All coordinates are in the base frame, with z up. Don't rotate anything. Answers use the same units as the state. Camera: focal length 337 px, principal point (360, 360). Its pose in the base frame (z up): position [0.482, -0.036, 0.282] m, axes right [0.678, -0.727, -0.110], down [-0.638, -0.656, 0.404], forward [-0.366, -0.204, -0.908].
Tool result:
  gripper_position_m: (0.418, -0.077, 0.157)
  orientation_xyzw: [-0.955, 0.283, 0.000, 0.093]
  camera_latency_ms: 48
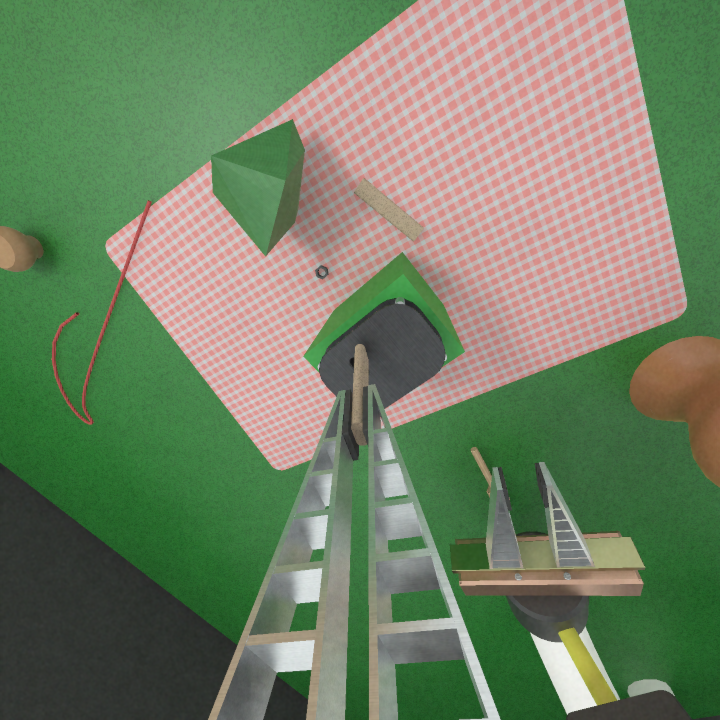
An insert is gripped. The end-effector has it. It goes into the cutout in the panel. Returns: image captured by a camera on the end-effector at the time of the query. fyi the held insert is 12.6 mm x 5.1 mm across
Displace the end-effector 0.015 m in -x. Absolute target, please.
(0.403, -0.077, 0.157)
